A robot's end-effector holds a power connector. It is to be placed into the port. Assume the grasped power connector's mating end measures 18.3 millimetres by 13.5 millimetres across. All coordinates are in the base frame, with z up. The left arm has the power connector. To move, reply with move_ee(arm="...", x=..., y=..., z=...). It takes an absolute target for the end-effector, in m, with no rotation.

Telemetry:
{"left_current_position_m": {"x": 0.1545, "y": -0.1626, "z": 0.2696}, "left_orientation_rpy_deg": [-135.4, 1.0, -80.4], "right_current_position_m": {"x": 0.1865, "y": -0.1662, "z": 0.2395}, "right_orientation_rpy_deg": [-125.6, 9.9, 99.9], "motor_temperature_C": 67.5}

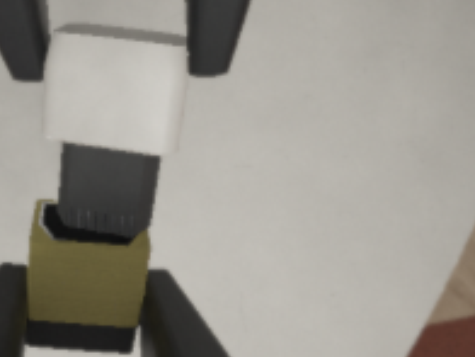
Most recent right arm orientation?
[-125.6, 9.9, 99.9]
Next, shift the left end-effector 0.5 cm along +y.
move_ee(arm="left", x=0.1545, y=-0.1576, z=0.2696)
